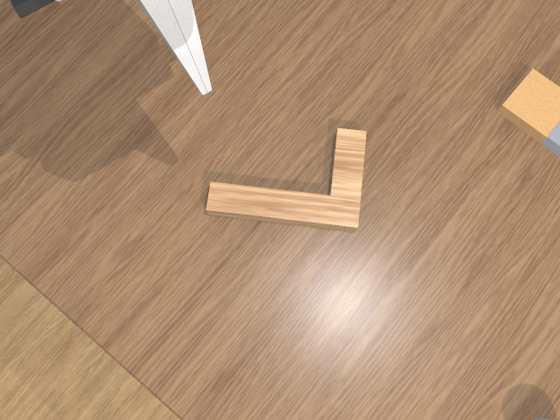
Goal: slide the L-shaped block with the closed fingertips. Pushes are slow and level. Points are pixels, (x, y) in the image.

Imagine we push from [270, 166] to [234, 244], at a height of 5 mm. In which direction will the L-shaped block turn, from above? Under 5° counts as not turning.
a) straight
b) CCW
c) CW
b
